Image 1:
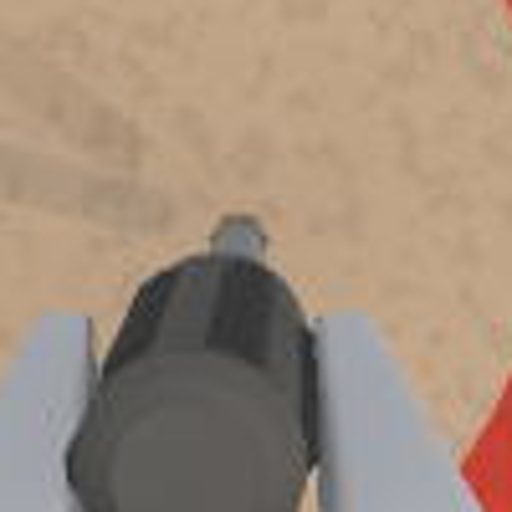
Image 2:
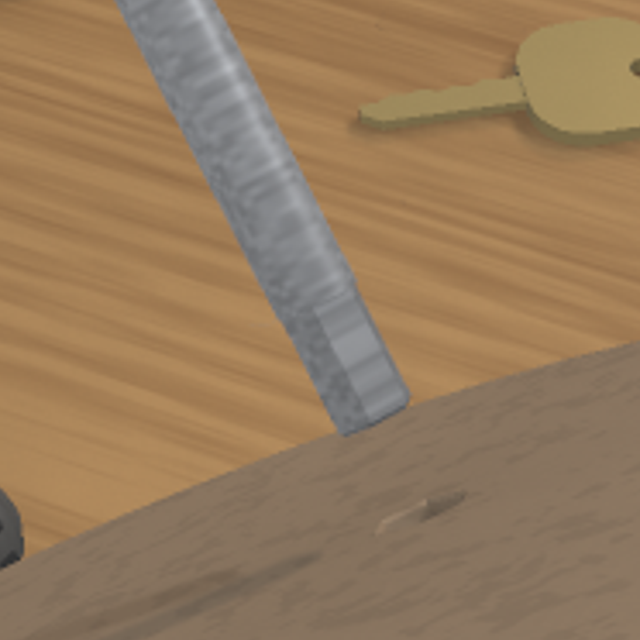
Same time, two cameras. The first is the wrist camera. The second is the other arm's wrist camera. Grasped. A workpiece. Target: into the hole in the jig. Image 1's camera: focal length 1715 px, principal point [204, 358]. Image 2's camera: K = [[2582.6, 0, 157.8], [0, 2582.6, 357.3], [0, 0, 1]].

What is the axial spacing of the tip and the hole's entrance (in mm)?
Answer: 7.6
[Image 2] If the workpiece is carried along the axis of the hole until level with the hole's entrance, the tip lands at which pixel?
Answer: [415, 511]
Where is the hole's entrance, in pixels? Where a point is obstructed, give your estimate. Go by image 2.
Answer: [420, 512]
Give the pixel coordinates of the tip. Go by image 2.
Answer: [377, 419]
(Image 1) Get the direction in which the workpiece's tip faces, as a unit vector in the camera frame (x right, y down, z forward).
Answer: [0.06, -0.24, 0.97]
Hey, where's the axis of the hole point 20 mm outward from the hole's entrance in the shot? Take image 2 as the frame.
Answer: [319, 268]
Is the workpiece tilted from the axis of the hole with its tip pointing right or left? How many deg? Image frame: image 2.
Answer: 4° right
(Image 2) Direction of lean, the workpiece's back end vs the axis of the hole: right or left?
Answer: left
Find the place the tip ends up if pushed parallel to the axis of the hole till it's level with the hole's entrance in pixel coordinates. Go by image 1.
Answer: [238, 233]
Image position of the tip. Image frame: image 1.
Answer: [239, 248]
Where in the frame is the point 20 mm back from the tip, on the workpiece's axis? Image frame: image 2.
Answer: [257, 182]
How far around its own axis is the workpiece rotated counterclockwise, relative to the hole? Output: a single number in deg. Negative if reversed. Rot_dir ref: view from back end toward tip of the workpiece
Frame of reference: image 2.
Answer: 2
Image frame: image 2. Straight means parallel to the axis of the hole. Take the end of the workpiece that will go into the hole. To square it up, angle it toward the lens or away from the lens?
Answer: Away from the lens
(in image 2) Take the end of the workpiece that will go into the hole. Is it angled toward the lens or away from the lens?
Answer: Toward the lens
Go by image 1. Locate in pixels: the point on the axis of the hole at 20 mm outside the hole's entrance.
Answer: [241, 282]
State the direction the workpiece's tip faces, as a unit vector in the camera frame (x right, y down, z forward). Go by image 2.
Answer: [0.46, 0.89, 0.06]
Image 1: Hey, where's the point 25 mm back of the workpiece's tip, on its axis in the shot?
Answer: [230, 289]
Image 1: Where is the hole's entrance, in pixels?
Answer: [238, 241]
